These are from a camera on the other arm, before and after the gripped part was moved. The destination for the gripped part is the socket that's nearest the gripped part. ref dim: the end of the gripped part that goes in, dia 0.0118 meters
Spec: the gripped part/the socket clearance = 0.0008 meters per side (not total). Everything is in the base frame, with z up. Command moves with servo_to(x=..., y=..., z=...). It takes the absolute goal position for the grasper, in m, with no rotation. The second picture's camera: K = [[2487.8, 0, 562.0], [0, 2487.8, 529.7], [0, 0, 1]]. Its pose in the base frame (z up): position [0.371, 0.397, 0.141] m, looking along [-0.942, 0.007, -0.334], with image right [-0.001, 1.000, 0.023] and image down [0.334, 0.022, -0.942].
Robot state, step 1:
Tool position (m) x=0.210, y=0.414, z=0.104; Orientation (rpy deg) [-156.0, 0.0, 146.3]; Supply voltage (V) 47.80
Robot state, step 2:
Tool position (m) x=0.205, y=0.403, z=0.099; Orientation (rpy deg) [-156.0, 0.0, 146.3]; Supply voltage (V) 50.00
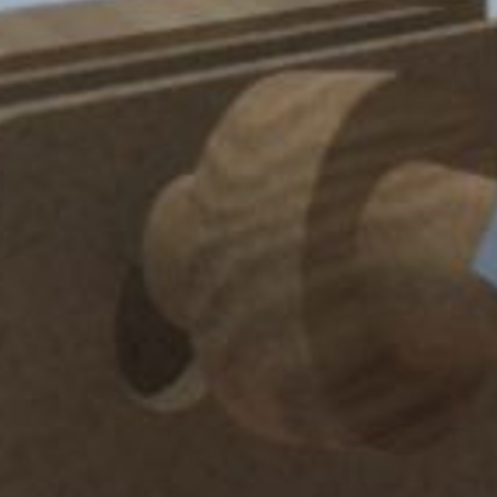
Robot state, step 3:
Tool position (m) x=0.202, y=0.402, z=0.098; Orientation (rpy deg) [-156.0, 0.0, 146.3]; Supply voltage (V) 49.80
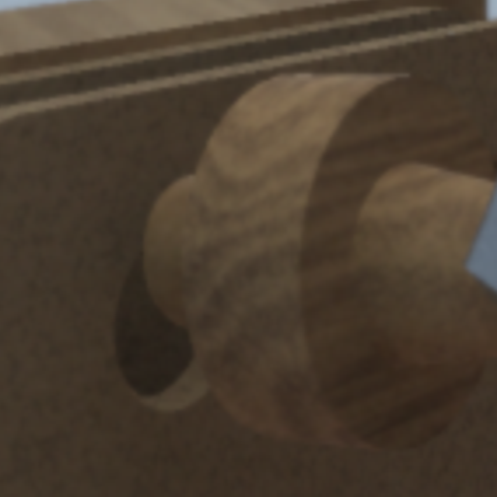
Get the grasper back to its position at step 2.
servo_to(x=0.205, y=0.403, z=0.099)
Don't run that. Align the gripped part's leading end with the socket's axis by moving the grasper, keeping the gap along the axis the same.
servo_to(x=0.202, y=0.402, z=0.092)
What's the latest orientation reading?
[-156.0, 0.0, 146.3]
